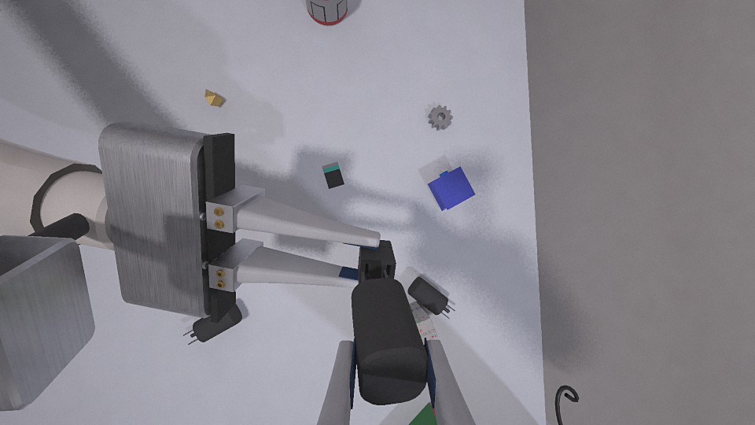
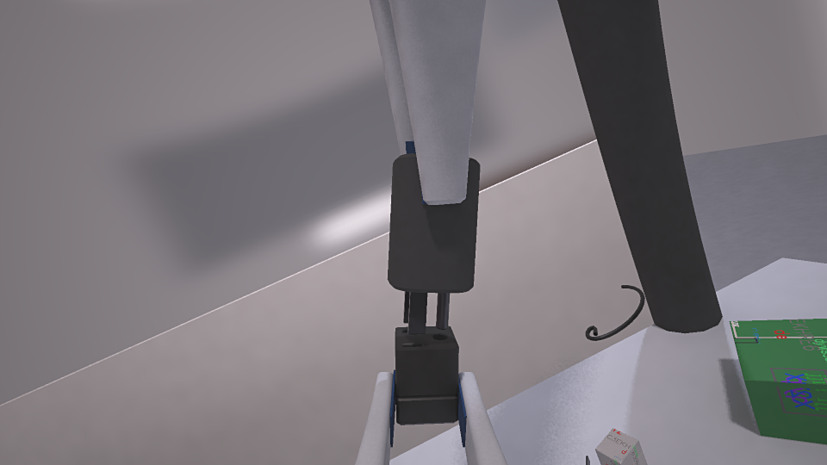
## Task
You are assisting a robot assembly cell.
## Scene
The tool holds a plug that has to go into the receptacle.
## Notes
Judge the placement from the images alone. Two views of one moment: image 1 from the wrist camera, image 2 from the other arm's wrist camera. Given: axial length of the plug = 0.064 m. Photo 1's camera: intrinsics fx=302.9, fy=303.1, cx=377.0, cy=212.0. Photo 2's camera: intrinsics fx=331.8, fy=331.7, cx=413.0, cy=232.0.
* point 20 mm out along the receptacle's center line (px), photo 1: (379, 297)
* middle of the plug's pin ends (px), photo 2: (427, 328)
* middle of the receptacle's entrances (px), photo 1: (376, 277)
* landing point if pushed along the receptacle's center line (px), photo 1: (373, 278)
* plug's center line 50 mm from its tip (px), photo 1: (388, 352)
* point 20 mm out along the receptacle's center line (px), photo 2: (424, 287)
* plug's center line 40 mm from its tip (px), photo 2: (432, 223)
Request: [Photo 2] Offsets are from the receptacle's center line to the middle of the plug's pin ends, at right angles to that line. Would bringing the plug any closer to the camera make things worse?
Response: Yes
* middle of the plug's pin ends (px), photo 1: (373, 282)
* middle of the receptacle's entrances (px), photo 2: (425, 337)
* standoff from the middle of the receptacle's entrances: 4.6 mm
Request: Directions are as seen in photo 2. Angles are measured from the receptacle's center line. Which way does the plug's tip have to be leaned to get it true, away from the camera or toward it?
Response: Away
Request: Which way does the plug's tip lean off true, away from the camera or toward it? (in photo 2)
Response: Toward
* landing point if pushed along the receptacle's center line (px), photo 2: (427, 339)
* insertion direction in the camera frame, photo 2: [0.01, 0.99, 0.12]
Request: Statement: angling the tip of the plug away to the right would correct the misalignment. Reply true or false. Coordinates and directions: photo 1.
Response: true
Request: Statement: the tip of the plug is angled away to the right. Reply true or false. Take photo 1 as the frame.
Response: false
